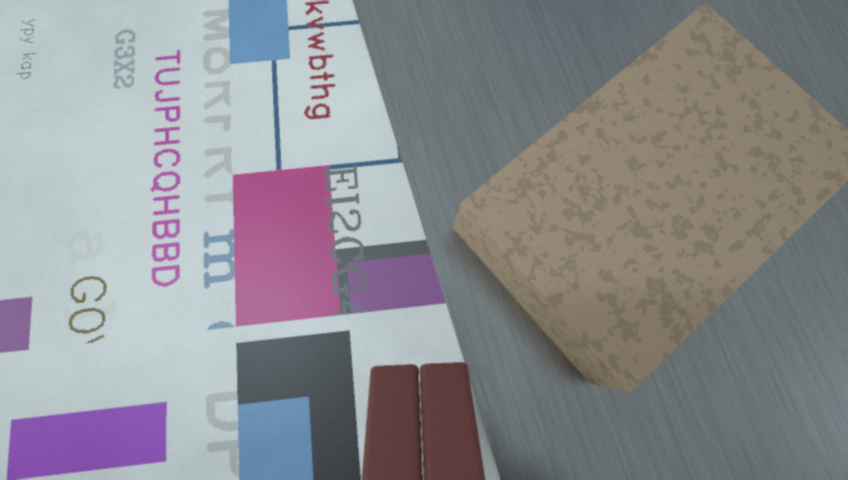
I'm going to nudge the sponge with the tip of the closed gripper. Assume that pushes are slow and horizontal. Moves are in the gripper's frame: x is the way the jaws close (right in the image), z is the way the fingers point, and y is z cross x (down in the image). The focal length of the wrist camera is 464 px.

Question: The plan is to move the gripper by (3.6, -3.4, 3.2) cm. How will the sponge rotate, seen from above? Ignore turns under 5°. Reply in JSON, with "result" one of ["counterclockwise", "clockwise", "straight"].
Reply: {"result": "clockwise"}

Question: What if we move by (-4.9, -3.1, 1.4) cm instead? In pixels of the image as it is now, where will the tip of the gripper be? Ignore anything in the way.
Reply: (221, 274)

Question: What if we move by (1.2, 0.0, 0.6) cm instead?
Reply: (463, 372)
